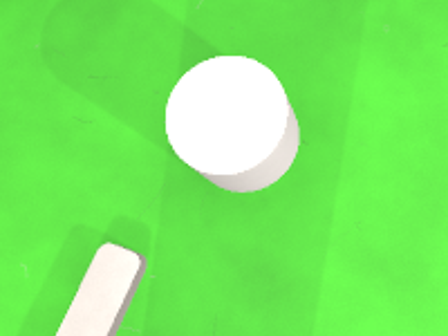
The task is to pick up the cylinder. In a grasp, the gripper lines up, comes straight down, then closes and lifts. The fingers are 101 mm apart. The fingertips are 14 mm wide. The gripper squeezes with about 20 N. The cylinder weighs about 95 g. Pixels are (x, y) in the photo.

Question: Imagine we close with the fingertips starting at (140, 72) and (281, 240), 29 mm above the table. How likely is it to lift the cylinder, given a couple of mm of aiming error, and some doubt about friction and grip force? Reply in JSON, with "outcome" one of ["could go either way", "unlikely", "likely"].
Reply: {"outcome": "could go either way"}
